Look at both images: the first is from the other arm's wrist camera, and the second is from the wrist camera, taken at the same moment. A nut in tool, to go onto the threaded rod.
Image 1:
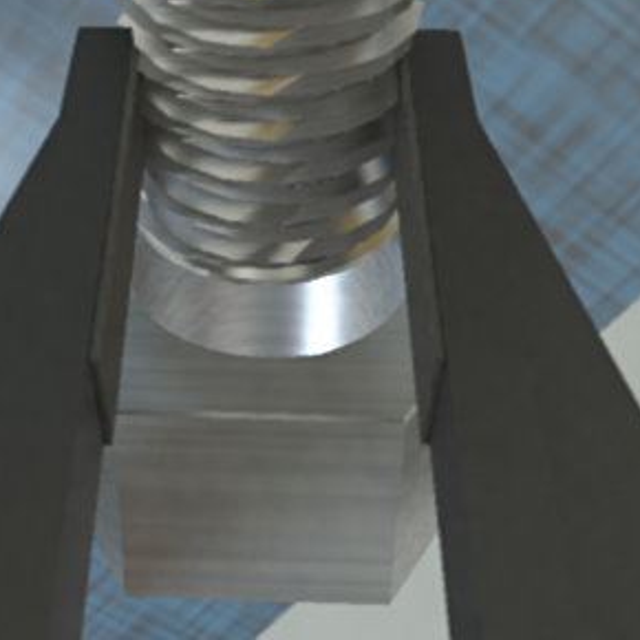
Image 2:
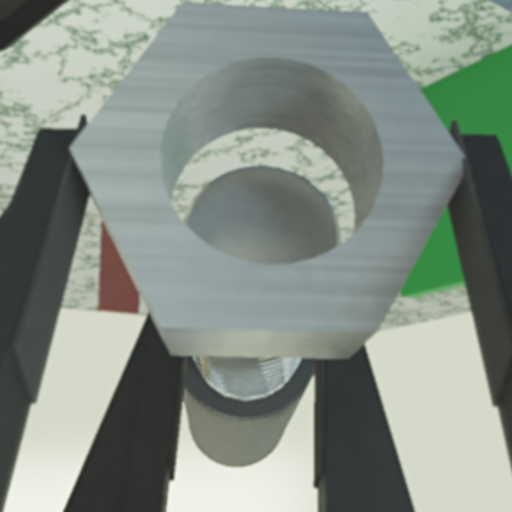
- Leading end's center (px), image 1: (270, 267)
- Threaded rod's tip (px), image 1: (268, 202)
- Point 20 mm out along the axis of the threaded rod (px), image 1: (267, 369)
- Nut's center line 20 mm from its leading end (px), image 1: (267, 435)
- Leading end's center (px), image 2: (263, 212)
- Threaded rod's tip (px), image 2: (261, 235)
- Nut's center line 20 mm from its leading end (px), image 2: (272, 157)
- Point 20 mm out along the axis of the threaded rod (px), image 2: (269, 175)
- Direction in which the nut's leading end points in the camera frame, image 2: [-0.08, 0.35, 0.93]
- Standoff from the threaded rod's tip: 8 mm
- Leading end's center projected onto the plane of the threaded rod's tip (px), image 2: (260, 233)
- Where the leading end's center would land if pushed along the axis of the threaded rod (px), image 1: (270, 199)
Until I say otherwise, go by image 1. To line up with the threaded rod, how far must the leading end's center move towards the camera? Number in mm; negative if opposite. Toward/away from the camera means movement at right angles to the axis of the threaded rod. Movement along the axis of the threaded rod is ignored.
0
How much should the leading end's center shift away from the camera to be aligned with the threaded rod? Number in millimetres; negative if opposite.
0
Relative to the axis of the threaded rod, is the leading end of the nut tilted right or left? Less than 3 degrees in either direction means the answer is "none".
none
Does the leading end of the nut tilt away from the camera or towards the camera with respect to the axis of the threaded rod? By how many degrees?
Away, 5 degrees
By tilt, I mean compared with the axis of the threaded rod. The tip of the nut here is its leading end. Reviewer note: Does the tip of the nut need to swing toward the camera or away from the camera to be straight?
The tip needs to swing 5° toward the camera.
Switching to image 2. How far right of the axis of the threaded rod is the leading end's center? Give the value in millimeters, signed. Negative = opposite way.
0
